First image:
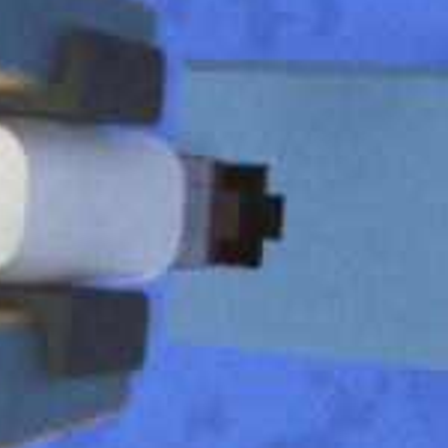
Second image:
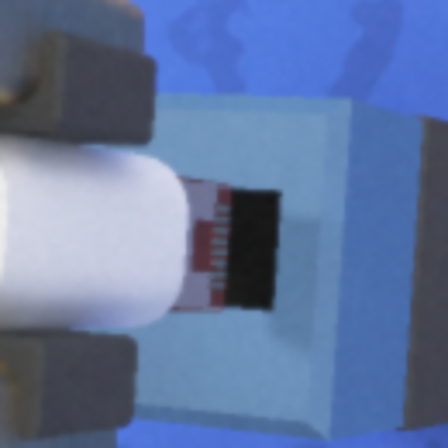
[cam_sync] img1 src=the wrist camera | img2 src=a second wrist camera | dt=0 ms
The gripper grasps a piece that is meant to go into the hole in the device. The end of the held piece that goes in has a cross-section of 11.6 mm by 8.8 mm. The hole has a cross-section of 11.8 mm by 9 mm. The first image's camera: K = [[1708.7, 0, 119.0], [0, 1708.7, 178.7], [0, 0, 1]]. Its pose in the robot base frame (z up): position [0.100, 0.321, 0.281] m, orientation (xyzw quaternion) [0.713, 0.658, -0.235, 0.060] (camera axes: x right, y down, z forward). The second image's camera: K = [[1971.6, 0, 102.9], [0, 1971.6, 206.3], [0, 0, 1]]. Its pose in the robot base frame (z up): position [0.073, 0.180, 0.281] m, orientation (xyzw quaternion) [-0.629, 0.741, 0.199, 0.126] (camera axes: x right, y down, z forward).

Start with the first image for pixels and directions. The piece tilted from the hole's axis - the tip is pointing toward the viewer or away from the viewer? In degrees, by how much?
0°

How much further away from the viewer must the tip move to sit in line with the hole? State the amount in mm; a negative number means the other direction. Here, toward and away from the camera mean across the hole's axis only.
-0.1
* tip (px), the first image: (191, 212)
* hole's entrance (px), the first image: (236, 215)
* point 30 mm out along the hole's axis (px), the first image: (122, 207)
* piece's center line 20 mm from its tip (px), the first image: (109, 206)
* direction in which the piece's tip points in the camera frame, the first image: [0.43, 0.04, 0.90]
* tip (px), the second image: (195, 245)
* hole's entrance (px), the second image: (245, 249)
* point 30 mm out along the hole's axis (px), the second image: (114, 240)
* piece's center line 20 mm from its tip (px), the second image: (101, 238)
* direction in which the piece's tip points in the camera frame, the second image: [0.43, 0.04, 0.90]
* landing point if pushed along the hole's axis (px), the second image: (246, 248)
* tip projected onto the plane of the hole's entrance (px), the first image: (236, 215)

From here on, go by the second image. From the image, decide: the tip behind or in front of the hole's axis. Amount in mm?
in front, 0.1 mm
